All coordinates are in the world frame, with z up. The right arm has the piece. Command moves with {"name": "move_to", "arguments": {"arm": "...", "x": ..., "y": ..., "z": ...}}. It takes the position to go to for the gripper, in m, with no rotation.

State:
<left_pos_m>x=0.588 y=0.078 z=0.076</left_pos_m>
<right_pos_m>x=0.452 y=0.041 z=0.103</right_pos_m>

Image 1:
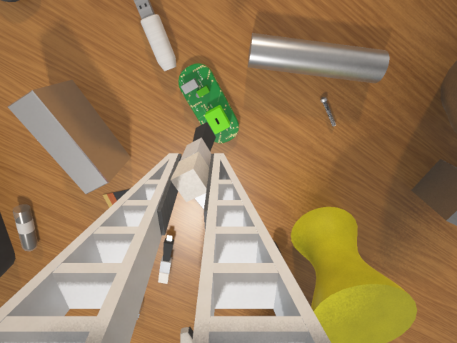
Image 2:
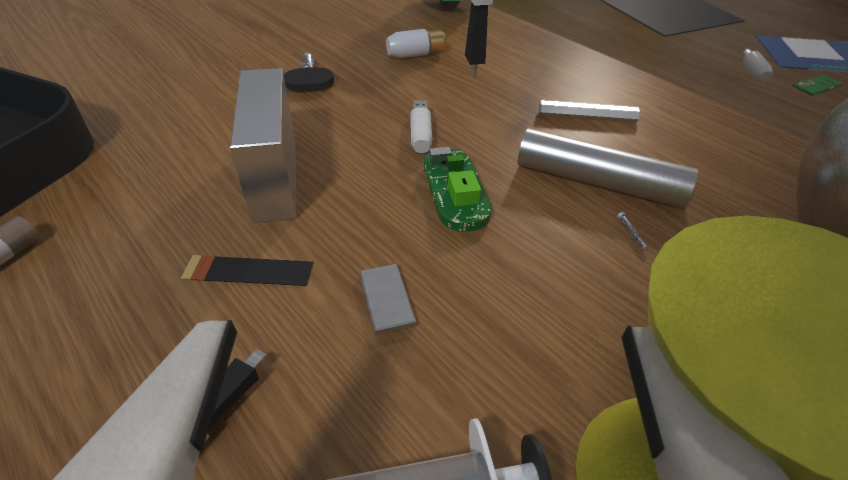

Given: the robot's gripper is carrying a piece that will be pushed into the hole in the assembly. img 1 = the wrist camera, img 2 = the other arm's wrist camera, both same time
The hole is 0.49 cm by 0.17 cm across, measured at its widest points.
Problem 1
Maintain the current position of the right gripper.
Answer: {"name": "move_to", "arguments": {"arm": "right", "x": 0.452, "y": 0.041, "z": 0.103}}
